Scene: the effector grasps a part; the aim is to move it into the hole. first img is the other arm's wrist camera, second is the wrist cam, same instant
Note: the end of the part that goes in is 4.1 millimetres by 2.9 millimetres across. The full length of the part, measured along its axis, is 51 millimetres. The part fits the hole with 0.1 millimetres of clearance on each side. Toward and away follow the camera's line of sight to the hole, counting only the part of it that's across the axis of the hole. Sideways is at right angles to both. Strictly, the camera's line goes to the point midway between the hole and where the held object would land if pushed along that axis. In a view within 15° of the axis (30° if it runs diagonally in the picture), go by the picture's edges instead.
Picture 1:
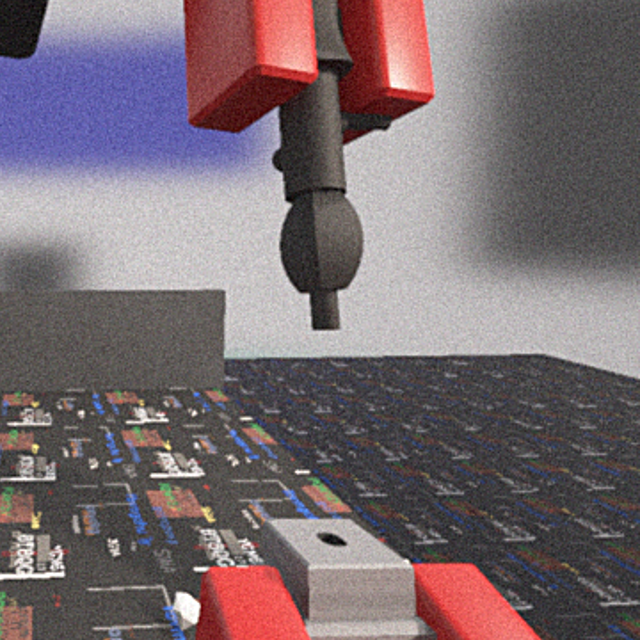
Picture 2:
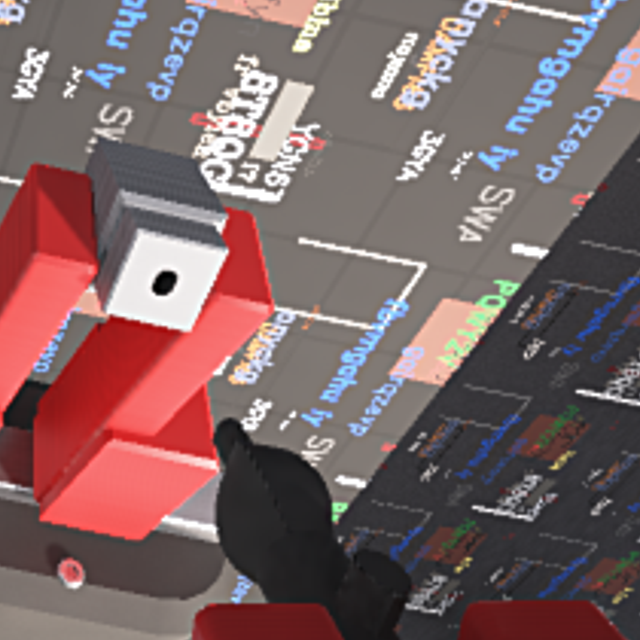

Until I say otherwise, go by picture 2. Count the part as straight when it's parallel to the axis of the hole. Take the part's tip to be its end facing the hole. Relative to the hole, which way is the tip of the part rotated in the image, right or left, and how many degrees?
Left, 5 degrees
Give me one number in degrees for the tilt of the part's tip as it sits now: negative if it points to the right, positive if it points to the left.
+5°
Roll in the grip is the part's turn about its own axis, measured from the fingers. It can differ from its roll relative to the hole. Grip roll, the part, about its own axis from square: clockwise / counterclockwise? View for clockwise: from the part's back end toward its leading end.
Clockwise
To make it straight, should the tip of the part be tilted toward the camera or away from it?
The tip should be tilted 5° toward the camera.
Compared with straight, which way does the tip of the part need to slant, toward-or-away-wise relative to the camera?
Toward the camera
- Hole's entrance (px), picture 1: (331, 539)
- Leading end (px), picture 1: (326, 330)
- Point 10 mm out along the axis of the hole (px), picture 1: (329, 460)
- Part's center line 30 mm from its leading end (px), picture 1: (308, 117)
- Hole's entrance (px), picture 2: (164, 283)
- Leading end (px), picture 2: (227, 433)
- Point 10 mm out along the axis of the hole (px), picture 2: (184, 331)
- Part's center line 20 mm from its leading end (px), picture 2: (309, 583)
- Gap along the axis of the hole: 27.0 mm
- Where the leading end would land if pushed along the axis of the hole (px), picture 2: (164, 282)
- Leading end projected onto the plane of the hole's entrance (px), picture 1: (331, 539)
